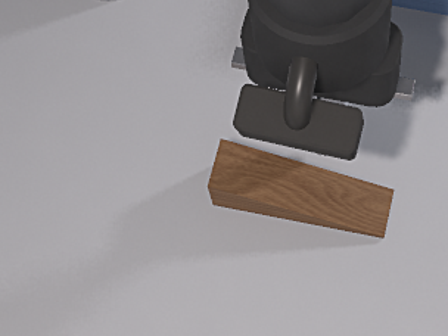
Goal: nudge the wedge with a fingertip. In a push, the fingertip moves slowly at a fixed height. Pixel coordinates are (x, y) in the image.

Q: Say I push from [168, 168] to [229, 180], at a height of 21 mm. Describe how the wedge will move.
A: It slides along with almost no turn.
